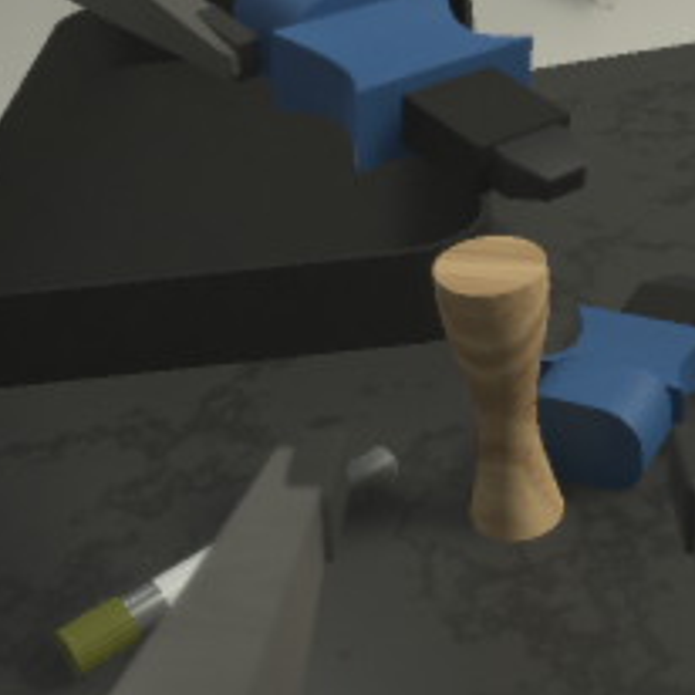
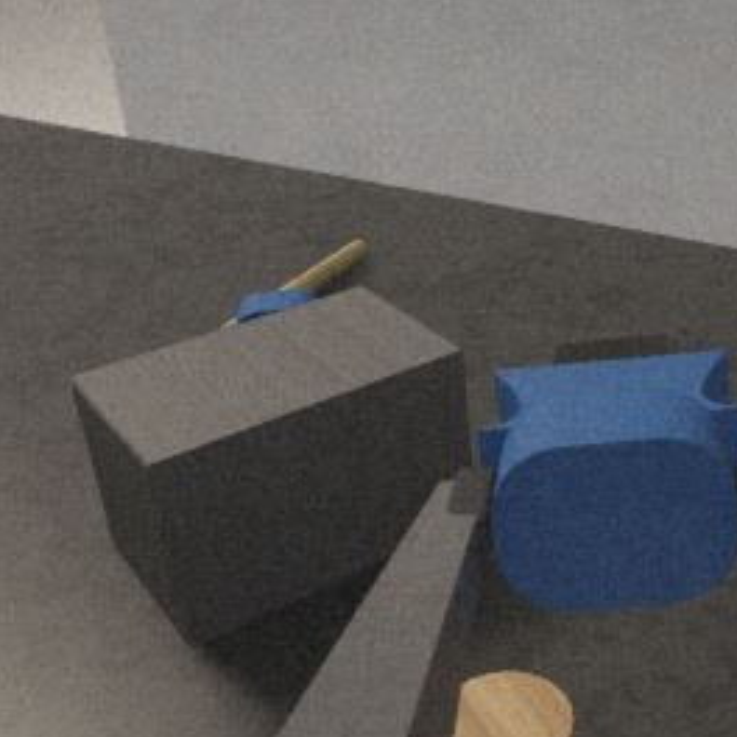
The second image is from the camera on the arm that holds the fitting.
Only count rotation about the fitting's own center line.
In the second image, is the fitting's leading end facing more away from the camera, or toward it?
Away
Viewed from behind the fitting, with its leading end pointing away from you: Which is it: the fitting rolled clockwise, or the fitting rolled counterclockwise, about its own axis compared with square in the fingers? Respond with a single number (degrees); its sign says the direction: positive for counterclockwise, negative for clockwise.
4
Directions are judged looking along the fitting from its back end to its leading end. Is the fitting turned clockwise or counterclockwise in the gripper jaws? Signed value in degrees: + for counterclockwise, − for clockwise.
4
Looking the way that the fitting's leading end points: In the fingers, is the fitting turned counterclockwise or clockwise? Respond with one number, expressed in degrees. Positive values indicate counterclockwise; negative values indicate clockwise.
4
